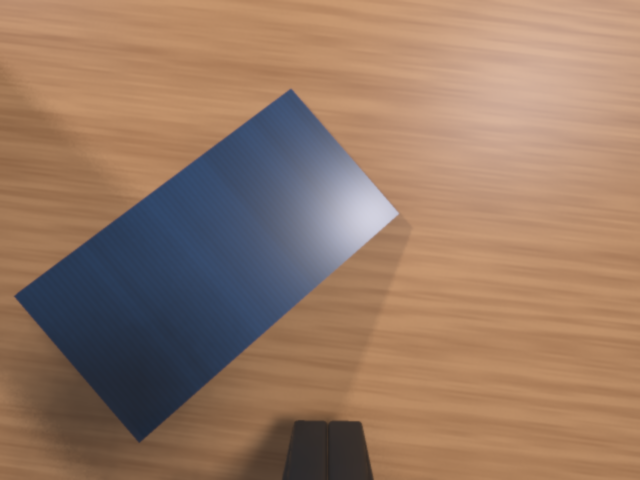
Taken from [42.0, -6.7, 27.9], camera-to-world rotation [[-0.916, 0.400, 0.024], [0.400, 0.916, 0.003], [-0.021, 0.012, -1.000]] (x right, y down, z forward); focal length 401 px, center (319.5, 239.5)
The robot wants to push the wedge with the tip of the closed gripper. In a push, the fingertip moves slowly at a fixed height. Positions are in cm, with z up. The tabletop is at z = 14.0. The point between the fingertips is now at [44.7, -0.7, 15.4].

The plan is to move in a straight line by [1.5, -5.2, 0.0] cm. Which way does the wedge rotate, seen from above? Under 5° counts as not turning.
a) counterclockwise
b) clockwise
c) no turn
c
